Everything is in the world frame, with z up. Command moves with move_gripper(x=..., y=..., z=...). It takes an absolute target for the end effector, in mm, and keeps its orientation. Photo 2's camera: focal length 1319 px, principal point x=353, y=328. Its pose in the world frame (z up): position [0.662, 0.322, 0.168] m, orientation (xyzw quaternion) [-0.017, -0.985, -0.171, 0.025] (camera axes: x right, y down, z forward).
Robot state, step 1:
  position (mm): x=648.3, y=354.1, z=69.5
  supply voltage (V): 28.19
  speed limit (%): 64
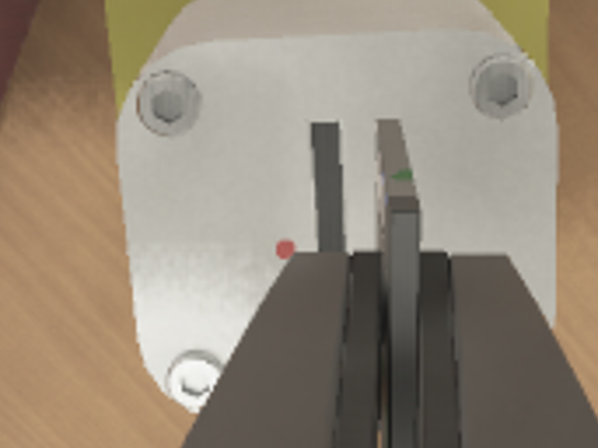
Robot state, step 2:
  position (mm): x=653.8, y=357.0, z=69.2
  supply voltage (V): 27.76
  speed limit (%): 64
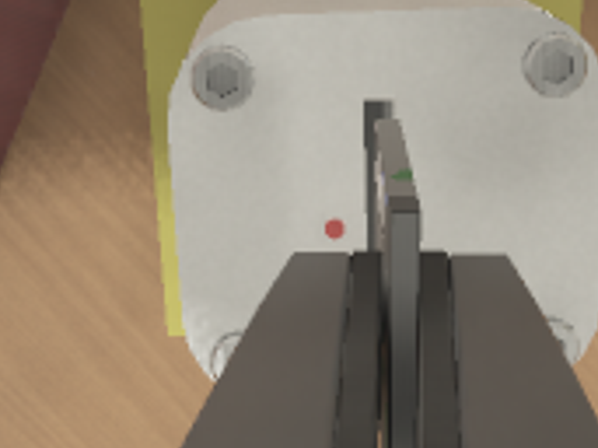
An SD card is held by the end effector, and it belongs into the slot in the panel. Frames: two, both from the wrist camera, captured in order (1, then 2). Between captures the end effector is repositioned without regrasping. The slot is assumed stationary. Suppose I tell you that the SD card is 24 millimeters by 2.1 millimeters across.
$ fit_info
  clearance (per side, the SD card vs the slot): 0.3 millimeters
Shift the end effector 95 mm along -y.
move_gripper(x=653.8, y=262.0, z=69.2)
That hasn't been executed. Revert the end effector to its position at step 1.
move_gripper(x=648.3, y=354.1, z=69.5)
